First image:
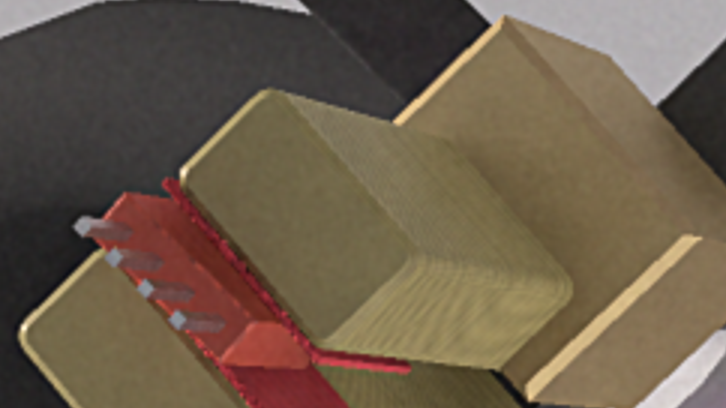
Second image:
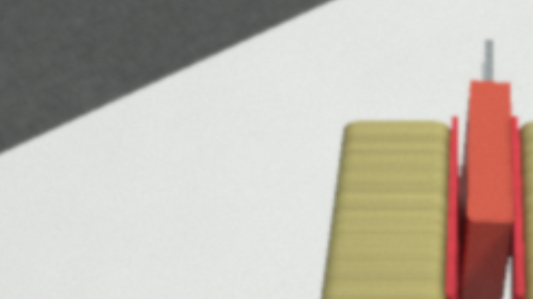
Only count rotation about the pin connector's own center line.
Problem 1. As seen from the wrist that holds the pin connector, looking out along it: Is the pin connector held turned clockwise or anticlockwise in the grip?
Clockwise
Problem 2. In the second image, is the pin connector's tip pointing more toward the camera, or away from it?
Away
